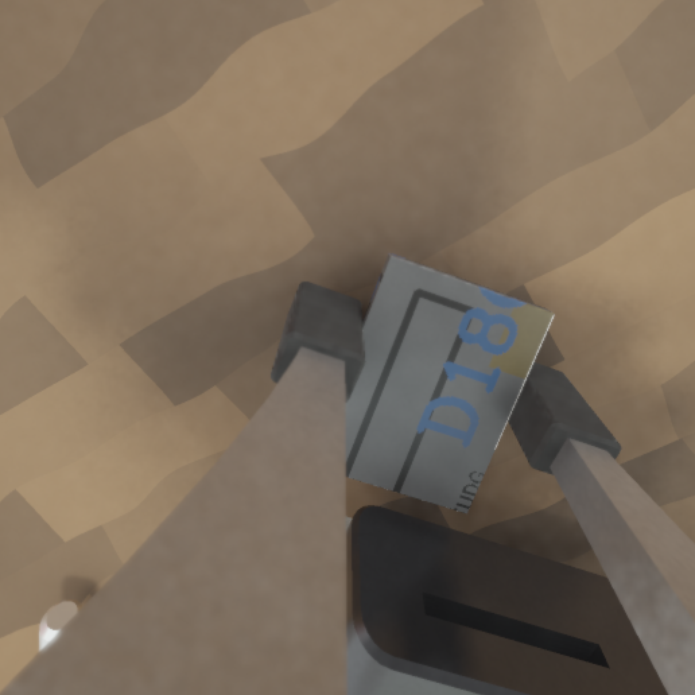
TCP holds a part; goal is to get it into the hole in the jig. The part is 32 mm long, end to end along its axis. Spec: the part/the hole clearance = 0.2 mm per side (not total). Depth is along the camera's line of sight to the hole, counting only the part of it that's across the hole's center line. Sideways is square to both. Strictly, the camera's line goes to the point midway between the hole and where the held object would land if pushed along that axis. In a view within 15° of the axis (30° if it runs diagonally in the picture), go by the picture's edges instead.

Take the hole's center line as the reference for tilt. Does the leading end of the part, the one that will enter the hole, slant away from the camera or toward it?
toward
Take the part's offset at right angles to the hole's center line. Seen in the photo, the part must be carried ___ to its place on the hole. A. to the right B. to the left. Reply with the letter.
A
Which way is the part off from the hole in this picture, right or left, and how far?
Left, 21.0 mm
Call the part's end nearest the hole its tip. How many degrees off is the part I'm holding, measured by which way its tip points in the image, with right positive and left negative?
5°
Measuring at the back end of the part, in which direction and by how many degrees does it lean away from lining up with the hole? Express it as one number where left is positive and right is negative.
+5°
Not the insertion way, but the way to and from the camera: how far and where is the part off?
0.7 mm too far from the camera
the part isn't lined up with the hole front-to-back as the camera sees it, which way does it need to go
forward, toward the camera
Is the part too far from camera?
Yes
